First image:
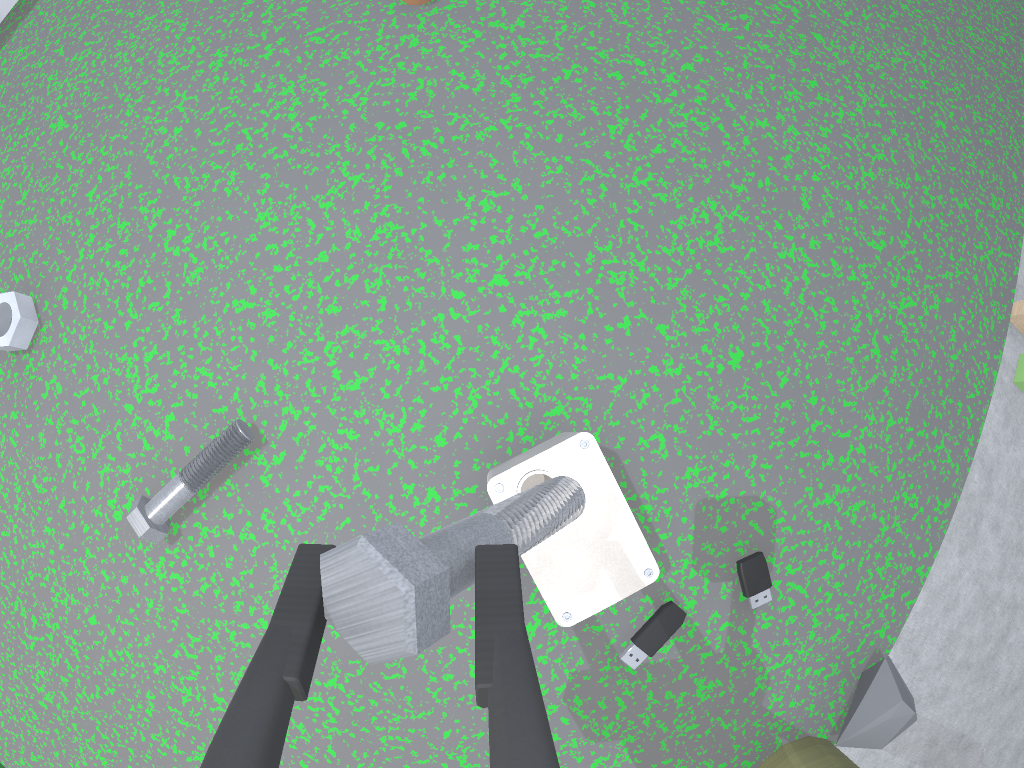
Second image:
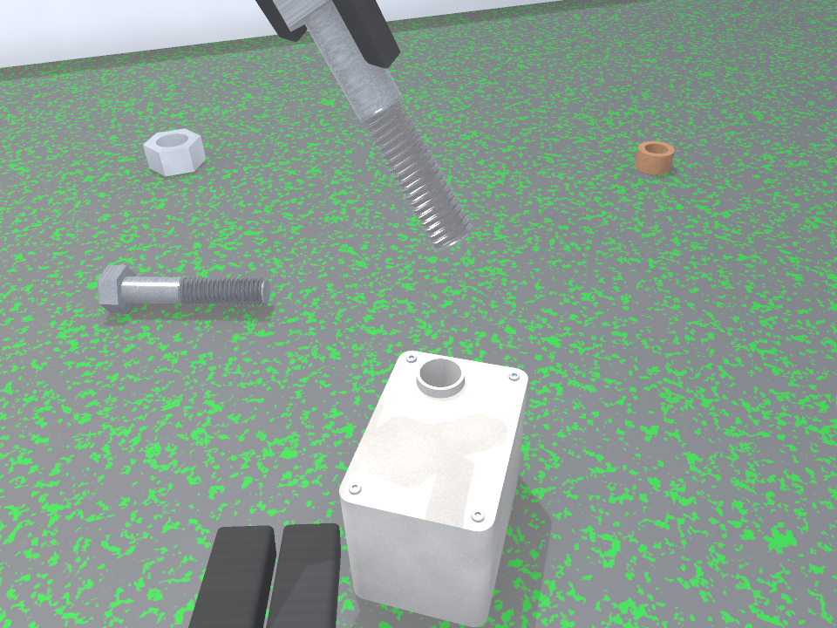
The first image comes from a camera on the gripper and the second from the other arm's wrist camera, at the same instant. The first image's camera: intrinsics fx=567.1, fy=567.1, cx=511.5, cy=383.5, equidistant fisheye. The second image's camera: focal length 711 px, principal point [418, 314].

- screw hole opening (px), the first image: [539, 492]
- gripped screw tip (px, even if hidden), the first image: [564, 498]
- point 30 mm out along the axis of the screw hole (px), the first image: [546, 500]
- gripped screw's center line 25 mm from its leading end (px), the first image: [529, 517]
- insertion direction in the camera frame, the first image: [-0.04, 0.08, 1.00]
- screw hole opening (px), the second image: [440, 372]
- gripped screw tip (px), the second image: [454, 239]
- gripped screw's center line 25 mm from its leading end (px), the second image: [418, 175]
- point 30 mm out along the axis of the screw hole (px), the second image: [440, 312]
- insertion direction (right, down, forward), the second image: [0.03, 0.78, 0.62]
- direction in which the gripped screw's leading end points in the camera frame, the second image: [0.49, 0.81, 0.31]
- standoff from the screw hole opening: 60.8 mm
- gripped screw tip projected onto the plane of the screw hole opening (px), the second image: [453, 370]
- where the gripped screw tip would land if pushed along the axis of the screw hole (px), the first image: [545, 482]
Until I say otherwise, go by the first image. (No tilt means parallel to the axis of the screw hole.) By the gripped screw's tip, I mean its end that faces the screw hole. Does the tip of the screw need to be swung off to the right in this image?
No.
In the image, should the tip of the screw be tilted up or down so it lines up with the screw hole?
down
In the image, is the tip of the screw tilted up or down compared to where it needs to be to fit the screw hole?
up
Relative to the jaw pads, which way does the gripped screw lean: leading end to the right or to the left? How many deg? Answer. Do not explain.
32° right
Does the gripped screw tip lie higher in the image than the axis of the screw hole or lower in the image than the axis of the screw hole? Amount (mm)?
4.3 mm higher
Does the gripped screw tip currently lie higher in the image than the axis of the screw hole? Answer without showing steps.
yes
